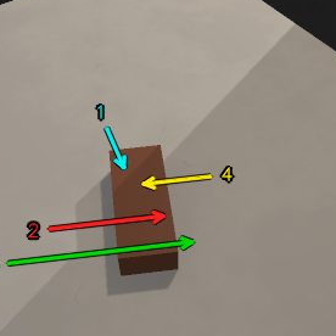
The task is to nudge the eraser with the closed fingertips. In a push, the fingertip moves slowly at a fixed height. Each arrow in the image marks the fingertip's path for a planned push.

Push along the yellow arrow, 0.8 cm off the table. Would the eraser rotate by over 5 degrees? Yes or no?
Yes
